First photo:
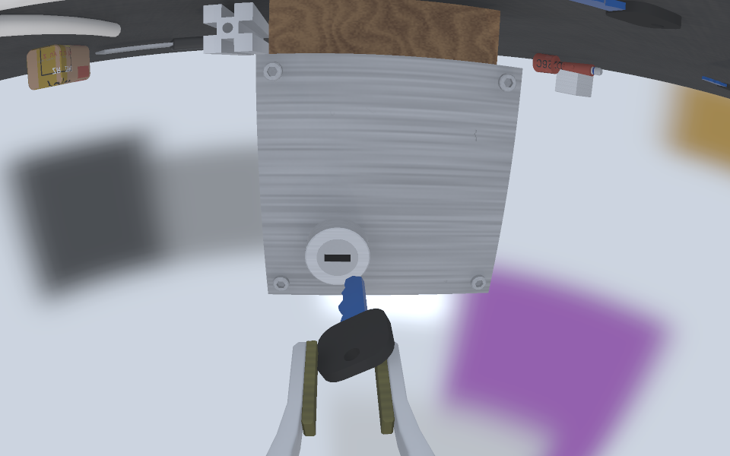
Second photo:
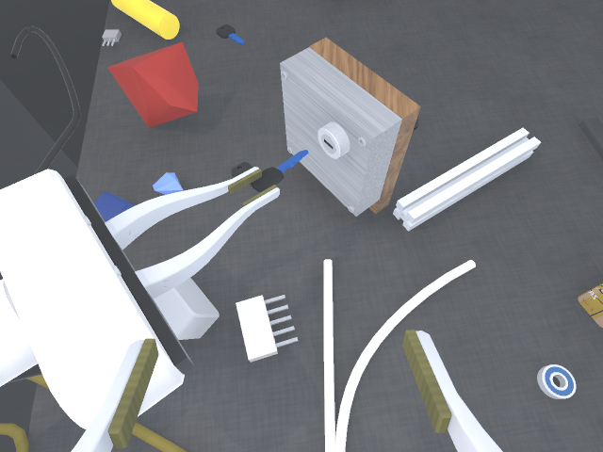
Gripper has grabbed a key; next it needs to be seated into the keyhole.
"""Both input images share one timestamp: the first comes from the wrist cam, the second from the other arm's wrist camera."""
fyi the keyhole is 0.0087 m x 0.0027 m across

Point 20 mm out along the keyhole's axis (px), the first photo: (337, 290)
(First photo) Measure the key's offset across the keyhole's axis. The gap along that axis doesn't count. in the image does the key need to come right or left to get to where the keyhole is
left
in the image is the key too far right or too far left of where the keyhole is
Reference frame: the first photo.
too far right
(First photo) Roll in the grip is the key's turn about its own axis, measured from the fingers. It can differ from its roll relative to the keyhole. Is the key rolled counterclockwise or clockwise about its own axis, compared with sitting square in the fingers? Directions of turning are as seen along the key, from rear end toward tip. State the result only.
Counterclockwise
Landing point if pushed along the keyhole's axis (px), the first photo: (349, 258)
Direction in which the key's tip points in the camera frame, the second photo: [0.78, -0.58, 0.24]
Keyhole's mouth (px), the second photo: (328, 144)
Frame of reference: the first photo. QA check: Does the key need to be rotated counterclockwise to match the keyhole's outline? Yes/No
No
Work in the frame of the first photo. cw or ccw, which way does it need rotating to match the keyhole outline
cw
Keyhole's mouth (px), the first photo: (337, 258)
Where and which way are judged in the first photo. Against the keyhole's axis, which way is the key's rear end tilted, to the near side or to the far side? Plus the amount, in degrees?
Near side, 3.2°
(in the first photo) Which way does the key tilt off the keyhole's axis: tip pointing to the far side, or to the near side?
Far side
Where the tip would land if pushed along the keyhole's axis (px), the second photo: (324, 140)
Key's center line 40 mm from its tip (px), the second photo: (255, 187)
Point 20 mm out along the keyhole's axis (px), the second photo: (303, 160)
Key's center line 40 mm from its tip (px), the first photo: (355, 366)
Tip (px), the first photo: (350, 279)
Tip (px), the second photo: (307, 151)
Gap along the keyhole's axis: 0.0139 m
